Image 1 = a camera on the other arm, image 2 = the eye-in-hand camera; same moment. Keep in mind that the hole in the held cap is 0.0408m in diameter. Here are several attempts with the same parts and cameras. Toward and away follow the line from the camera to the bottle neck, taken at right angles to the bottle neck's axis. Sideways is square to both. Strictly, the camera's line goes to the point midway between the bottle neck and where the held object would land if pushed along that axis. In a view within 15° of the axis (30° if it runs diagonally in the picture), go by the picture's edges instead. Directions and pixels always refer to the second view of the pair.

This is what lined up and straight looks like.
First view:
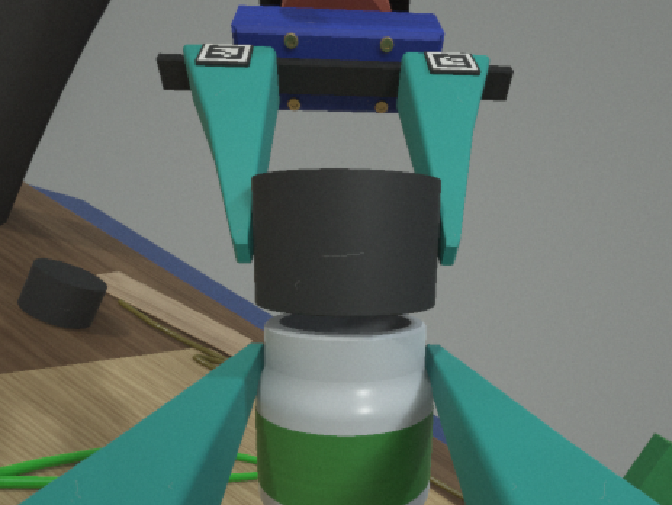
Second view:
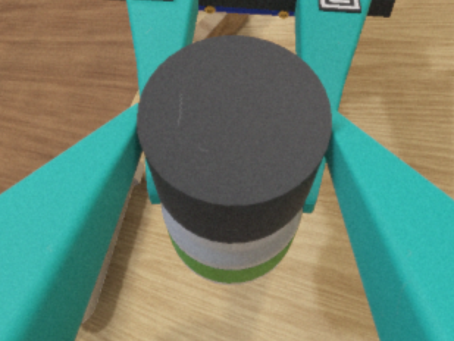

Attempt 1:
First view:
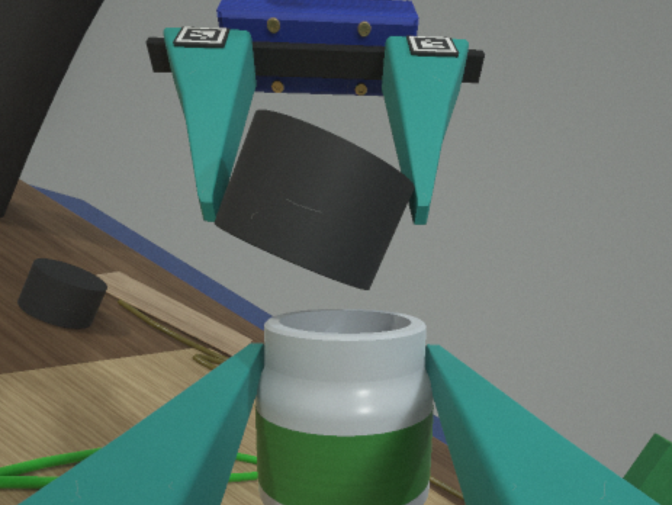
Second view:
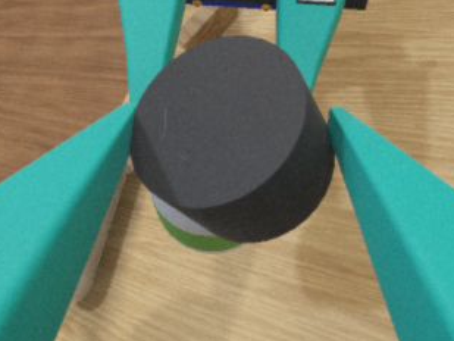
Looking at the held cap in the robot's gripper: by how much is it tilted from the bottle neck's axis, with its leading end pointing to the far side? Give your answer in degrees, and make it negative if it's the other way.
0
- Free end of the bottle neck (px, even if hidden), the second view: [211, 144]
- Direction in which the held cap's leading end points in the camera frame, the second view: [0.35, 0.51, 0.79]

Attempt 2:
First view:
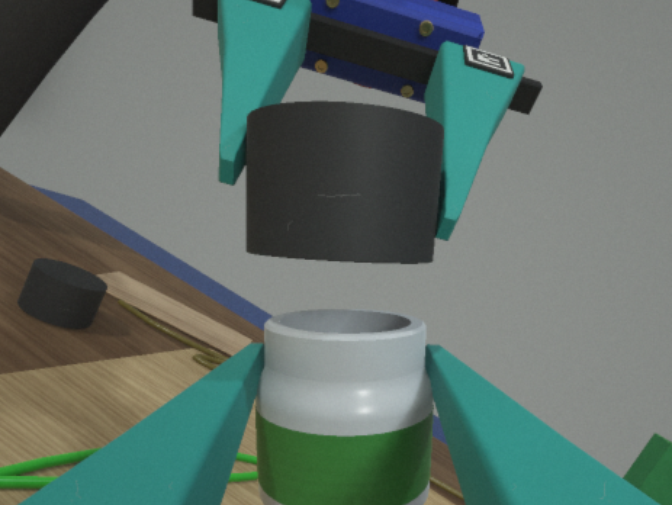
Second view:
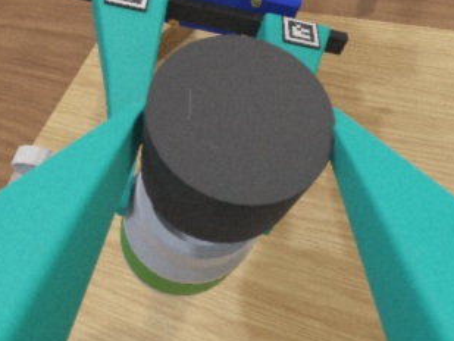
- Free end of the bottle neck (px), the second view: [205, 189]
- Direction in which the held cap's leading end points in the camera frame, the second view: [-0.23, 0.54, 0.81]

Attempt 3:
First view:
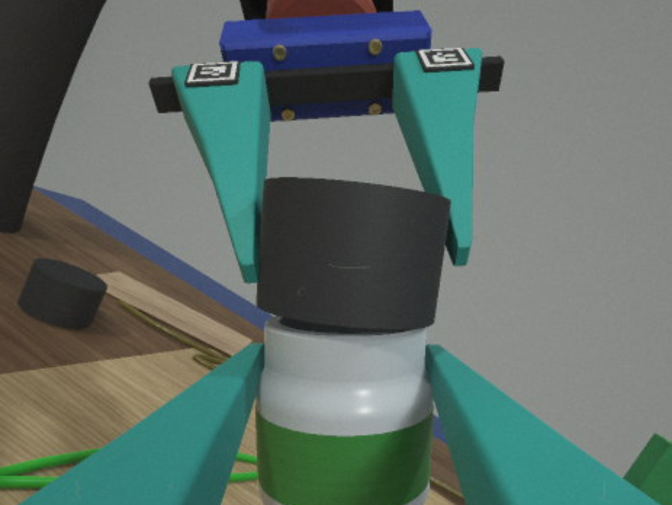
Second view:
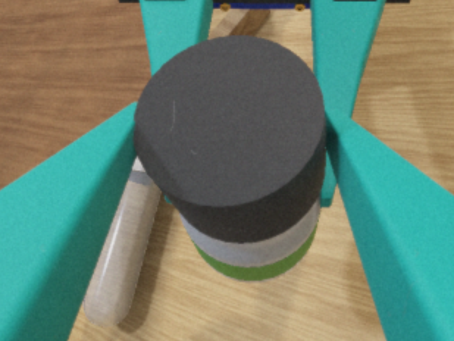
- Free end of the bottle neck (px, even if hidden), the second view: [246, 165]
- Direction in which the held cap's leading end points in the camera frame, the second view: [0.14, 0.53, 0.84]
